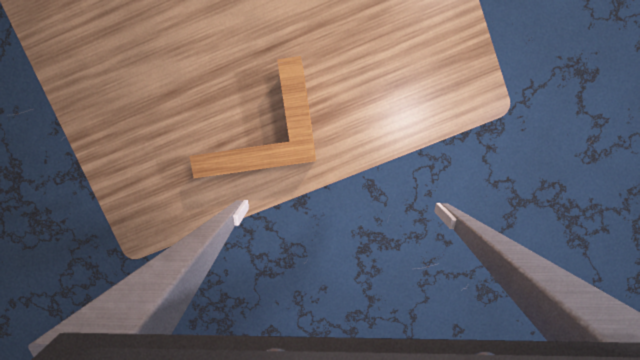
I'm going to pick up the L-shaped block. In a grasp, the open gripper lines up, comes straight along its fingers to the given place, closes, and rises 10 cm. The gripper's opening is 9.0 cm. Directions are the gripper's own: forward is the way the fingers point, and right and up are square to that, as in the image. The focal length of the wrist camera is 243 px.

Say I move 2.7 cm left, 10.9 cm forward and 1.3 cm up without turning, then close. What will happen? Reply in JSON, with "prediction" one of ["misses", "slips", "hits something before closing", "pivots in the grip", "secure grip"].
{"prediction": "secure grip"}

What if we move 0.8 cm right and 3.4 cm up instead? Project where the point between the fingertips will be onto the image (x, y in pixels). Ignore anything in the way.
[362, 135]

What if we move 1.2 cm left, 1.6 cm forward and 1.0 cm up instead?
[316, 175]

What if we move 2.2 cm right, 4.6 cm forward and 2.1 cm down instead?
[366, 202]

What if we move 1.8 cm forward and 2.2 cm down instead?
[337, 226]
